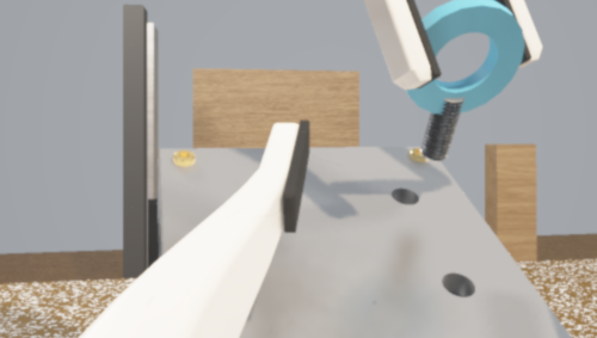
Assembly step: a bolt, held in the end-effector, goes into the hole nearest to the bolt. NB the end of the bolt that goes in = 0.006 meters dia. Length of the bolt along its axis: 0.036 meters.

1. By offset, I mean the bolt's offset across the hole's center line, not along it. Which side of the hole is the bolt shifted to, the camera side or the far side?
The far side, 1.3 mm.
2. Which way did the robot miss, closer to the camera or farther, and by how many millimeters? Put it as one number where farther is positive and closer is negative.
+1.3 mm
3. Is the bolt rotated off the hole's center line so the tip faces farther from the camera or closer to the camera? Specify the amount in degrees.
9° farther
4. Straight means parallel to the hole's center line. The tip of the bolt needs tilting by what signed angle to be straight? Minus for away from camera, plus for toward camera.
+9°
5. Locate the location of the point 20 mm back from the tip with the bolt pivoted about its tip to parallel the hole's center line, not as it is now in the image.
(456,68)
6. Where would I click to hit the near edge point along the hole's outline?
(403,204)
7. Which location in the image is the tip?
(433,153)
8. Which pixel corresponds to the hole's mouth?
(405,196)
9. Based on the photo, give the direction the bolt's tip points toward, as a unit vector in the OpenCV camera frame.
[-0.12, 0.78, 0.61]
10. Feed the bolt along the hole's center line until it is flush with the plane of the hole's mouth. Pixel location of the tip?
(421,197)
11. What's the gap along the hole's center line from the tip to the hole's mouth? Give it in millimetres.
11.7 mm
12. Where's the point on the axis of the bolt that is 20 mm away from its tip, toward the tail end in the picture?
(456,75)
